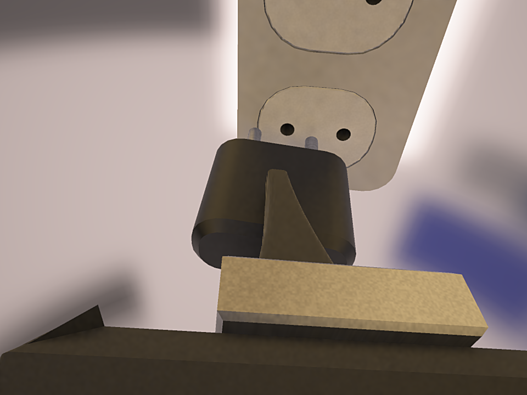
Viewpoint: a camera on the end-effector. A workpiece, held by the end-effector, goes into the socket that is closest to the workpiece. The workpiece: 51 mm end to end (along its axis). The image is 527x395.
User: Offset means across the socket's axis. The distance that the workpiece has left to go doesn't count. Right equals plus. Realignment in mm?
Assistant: 10.6 mm
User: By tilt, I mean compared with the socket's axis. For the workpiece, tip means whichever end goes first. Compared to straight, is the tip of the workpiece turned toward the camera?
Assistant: Yes
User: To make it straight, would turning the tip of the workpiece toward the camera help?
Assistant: No
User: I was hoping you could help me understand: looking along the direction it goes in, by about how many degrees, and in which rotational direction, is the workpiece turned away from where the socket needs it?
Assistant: 4.3° clockwise
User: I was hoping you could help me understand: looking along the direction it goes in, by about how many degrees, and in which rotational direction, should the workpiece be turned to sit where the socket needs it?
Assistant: 4.3° counterclockwise
